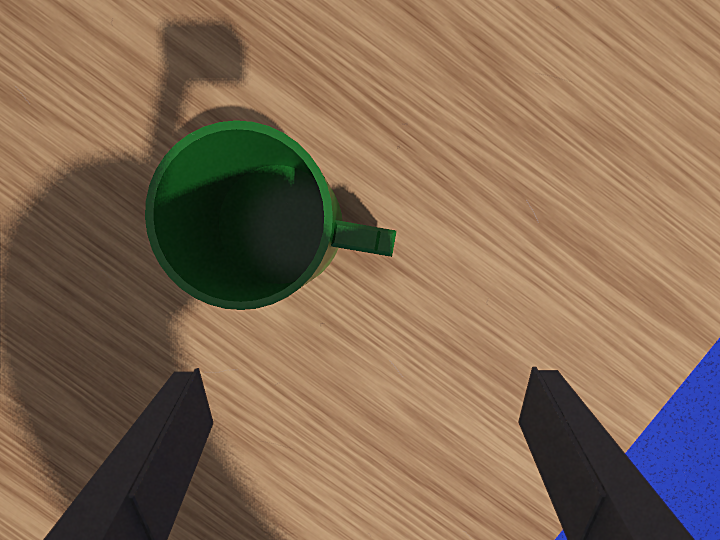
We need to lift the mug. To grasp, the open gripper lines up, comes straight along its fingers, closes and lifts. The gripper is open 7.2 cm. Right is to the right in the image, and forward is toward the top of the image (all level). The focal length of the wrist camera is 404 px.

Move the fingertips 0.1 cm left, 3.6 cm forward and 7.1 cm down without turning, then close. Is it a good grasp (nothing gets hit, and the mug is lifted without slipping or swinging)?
No.

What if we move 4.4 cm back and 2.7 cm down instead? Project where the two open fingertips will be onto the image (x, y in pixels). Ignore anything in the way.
(245, 505) and (485, 505)

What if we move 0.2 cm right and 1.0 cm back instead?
(218, 439) and (533, 438)

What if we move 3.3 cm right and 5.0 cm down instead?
(355, 341) and (561, 340)

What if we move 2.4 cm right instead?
(312, 396) and (631, 395)

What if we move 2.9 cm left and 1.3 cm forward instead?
(78, 340) and (396, 338)

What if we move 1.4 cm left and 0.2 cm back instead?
(147, 403) and (463, 402)

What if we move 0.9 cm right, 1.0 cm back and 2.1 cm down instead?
(269, 403) and (526, 402)

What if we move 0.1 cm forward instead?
(207, 393) and (524, 392)
